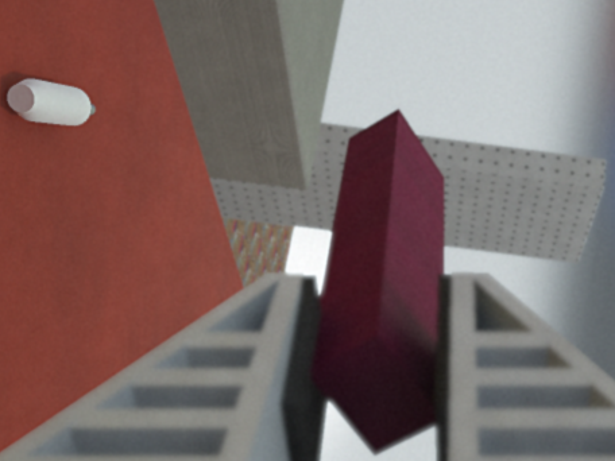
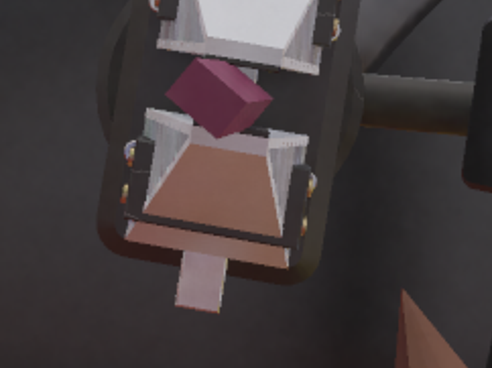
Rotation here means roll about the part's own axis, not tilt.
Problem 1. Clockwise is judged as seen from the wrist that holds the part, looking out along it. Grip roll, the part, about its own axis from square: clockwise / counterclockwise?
counterclockwise
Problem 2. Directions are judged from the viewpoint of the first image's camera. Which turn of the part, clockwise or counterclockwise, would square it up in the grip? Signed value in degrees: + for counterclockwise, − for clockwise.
-31
